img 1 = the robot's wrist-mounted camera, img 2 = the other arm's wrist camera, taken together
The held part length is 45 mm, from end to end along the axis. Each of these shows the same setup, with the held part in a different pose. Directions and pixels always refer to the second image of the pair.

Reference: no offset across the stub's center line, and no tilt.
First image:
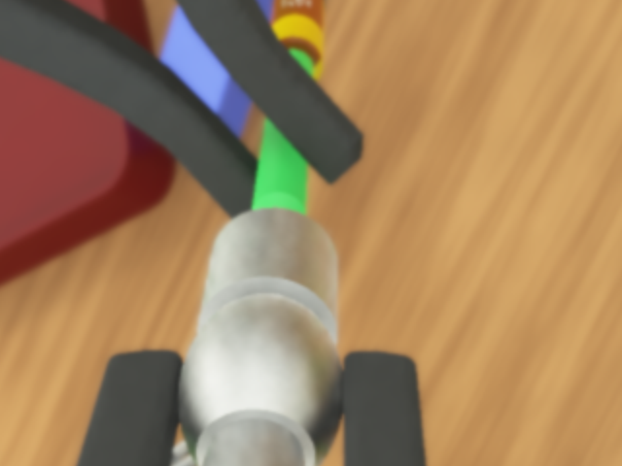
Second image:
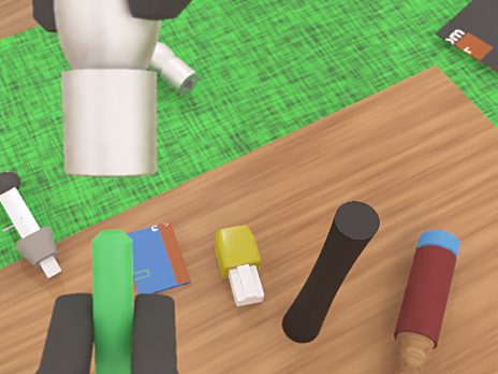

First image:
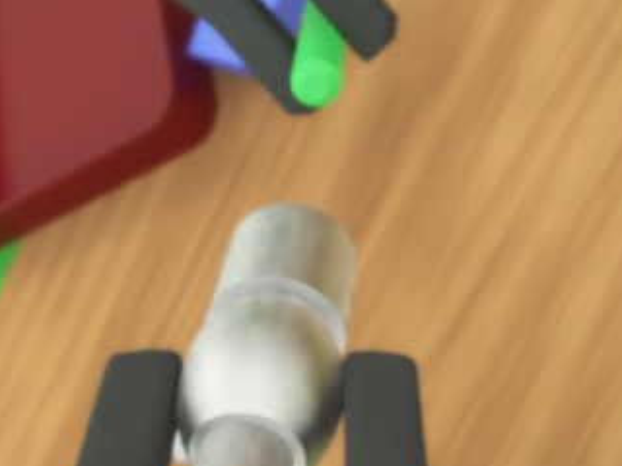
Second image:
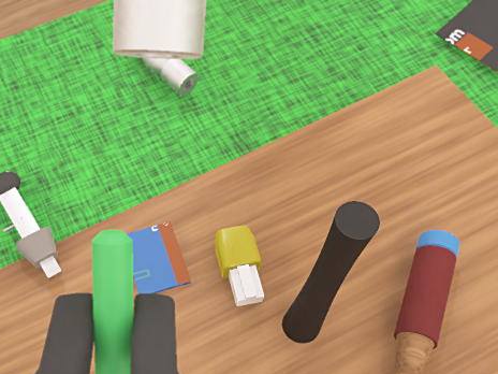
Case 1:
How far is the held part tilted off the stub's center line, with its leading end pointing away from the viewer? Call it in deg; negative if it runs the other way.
1
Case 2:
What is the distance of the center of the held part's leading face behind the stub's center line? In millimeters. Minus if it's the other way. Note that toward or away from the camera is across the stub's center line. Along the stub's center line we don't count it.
5.3
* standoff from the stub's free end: 26.2 mm

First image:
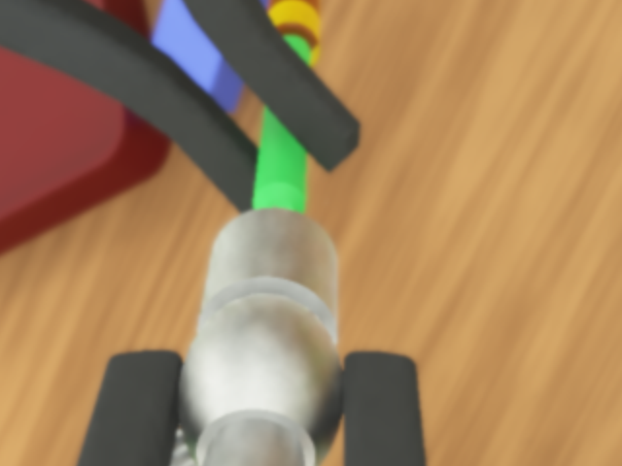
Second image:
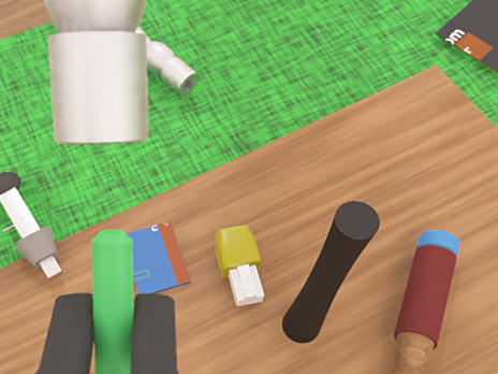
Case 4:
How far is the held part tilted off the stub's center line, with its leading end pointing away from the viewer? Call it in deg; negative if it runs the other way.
2
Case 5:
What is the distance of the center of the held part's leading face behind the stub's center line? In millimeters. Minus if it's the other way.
-1.0
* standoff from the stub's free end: 13.7 mm

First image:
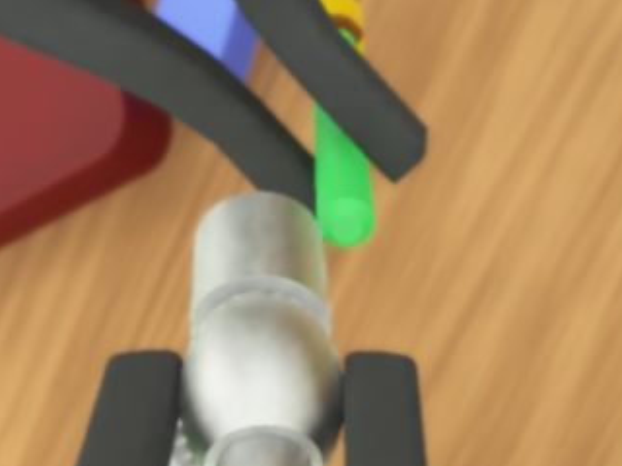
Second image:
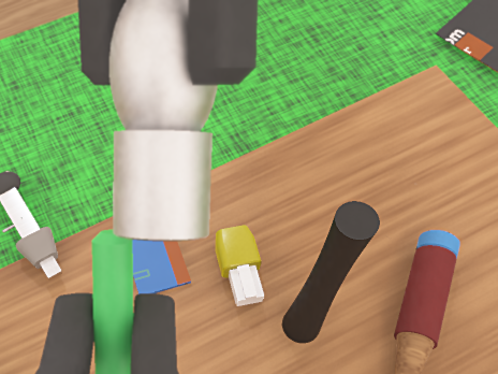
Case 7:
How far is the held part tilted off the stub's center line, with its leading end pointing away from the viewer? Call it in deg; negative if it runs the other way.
-4
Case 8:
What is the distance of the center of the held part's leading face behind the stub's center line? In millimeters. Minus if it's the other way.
-6.2
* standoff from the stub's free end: 0.6 mm
